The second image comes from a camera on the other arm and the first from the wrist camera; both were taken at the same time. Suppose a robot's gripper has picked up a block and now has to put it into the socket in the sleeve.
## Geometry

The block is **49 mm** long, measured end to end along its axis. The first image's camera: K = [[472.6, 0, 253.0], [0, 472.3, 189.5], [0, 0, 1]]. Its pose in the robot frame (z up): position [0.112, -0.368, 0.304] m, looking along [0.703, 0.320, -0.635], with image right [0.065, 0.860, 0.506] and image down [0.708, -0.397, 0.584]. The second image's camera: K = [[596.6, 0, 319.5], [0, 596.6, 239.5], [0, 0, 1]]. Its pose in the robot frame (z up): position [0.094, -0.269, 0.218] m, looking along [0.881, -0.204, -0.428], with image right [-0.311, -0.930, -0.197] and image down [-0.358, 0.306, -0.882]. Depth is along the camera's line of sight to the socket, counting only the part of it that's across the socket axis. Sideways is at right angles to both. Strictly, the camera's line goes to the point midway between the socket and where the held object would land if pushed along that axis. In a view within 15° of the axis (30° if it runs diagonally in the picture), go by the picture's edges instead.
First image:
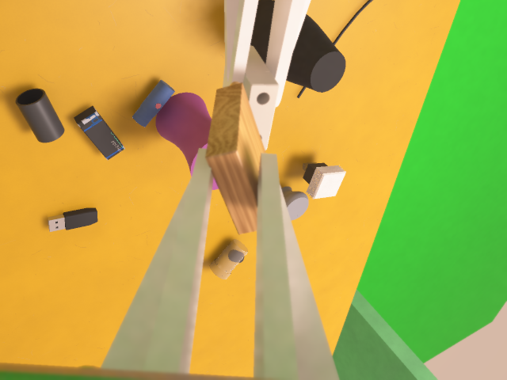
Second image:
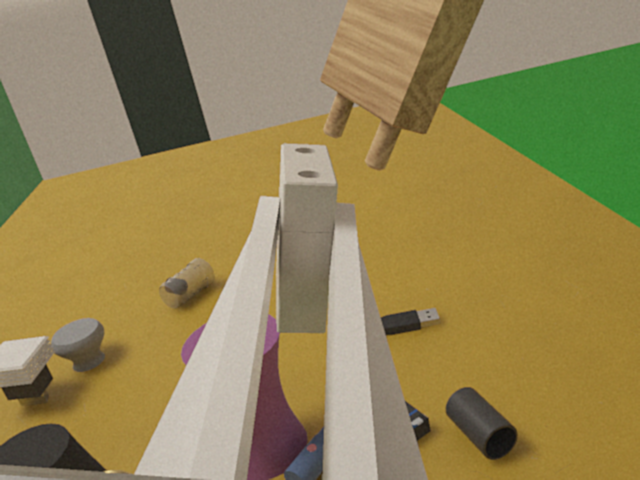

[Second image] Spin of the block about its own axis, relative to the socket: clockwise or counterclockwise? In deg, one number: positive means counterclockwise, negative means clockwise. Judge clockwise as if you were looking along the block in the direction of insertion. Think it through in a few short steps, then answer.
Across its leading end, its midline runs from (343, 149) to (359, 152)
Matched to the socket, that would run from (342, 147) to (360, 153)
So it's rolled about 25° counterclockwise
So: 25

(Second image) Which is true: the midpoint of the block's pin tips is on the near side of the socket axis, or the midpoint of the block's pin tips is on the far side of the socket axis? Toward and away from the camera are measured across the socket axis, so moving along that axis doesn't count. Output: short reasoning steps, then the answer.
The second image: leading end at (351, 150), socket at (307, 161)
The first image: leading end at (243, 108), socket at (259, 119)
Let g be the gap along the axis, d the offset away from the second image's camera, and s the offset to the right in the second image
s ≈ 9.3 mm
In the second image it looks 2.8 mm out along the axis: 0.96 g + 0.29 d - 0.01 s = 2.8
In the first image it looks -3.0 mm across the axis (right is positive): -0.64 d - 0.77 s = -3.0
Solving: g = 5.0 mm, d = -6.5 mm
So: near side

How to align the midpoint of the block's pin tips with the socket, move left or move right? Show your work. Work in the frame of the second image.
Leading end at (351, 150), socket at (307, 161)
Gap along the axis ≈ 5.1 mm
Pushed straight in, it lands at (349, 174)
Its miss has a component of 43.1 px right
Scale that way ≈ 4.62 px/mm
Offset = 43.1 / 4.62 = 9.3 mm
So: left

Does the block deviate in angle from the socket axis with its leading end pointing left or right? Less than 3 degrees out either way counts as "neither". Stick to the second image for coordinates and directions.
left

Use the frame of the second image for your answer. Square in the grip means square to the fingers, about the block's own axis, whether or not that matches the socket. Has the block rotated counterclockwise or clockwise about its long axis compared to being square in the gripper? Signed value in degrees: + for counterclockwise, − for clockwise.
21

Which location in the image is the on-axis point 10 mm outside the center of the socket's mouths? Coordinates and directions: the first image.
(267, 133)

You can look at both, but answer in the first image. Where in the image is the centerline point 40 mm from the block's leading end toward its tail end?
(239, 176)

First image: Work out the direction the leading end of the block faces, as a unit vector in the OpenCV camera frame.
[0.02, -0.62, 0.78]

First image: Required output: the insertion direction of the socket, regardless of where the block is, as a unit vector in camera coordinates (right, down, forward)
[-0.26, -0.62, 0.74]

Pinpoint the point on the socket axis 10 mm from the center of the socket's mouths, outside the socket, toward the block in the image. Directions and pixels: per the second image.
(309, 116)

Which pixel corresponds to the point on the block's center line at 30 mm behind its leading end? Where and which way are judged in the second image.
(408, 4)

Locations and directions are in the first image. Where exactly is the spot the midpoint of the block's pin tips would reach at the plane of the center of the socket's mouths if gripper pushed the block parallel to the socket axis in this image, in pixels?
(240, 101)
